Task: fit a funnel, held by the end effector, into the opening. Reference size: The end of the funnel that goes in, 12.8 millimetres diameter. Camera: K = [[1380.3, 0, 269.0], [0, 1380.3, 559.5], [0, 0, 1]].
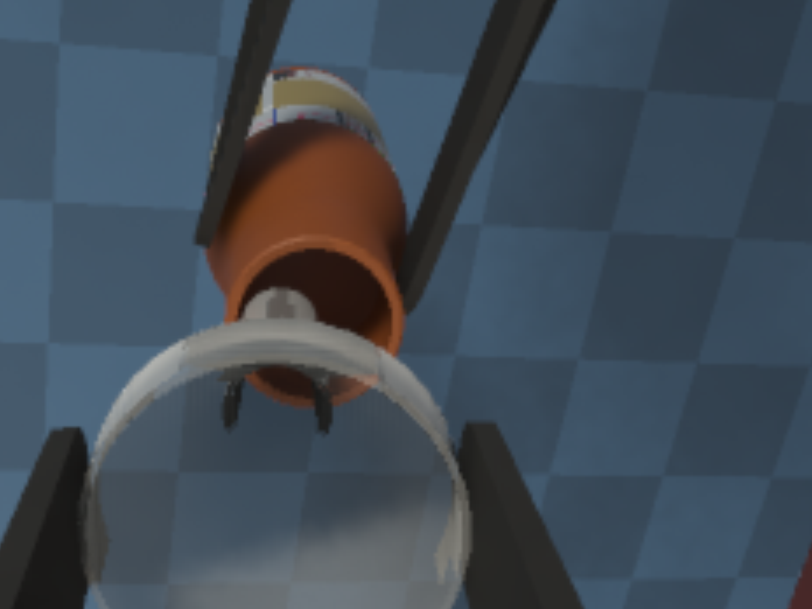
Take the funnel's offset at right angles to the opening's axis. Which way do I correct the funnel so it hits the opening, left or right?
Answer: right
